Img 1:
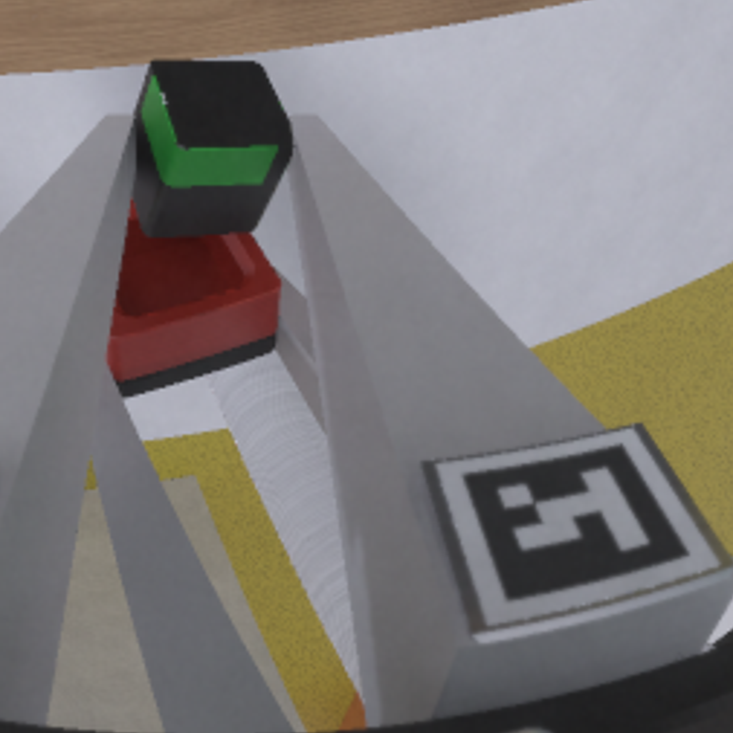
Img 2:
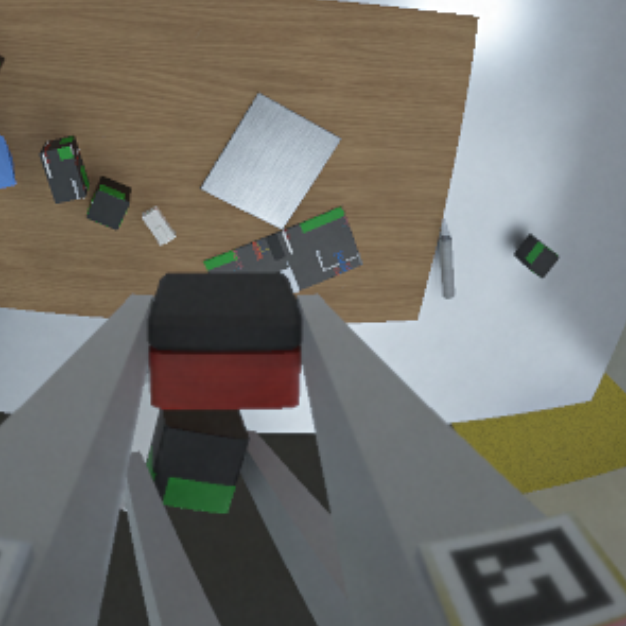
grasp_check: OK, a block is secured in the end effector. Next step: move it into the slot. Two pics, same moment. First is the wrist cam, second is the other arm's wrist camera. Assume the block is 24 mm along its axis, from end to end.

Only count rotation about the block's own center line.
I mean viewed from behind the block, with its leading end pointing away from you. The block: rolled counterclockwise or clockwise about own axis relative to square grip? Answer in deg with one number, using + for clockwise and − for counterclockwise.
-16
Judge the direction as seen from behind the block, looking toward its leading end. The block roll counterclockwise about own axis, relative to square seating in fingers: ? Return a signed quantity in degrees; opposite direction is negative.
16
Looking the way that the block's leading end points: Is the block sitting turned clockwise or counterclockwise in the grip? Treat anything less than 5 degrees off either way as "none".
Counterclockwise
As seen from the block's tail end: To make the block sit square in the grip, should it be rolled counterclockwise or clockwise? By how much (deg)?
Clockwise, 16 degrees
